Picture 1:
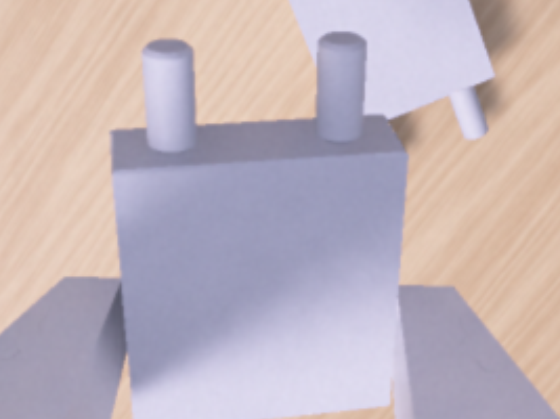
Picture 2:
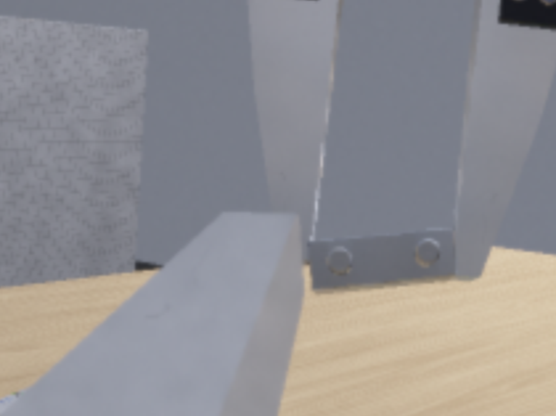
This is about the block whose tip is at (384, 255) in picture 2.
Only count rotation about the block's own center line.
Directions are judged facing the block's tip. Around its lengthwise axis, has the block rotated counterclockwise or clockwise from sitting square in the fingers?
Counterclockwise
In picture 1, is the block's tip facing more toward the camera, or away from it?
Toward
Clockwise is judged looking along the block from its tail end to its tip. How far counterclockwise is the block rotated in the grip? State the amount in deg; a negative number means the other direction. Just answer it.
-12
